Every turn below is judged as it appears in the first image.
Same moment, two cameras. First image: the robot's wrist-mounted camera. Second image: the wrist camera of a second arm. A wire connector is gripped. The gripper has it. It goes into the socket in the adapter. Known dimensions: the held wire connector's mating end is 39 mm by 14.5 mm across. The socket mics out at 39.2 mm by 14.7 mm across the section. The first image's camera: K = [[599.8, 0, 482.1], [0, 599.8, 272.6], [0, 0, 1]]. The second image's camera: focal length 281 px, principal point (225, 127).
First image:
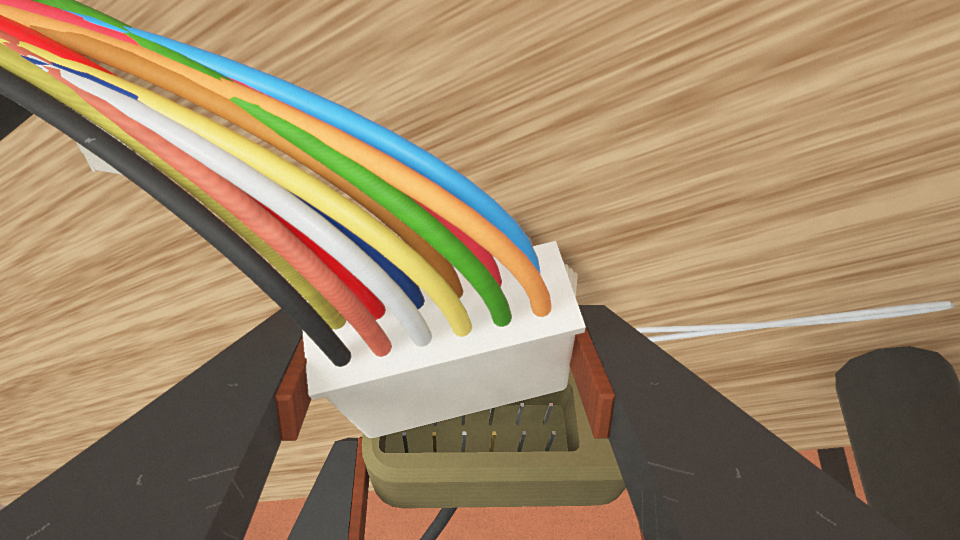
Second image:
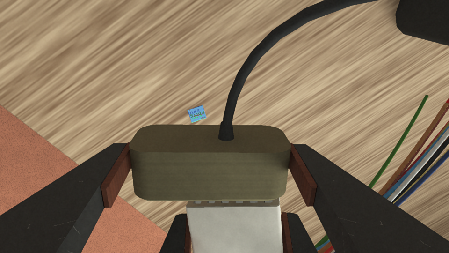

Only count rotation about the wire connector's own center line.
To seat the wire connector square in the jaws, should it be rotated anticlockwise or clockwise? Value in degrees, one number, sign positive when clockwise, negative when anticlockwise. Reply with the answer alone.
12
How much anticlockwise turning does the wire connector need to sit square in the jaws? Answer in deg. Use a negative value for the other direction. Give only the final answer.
-12
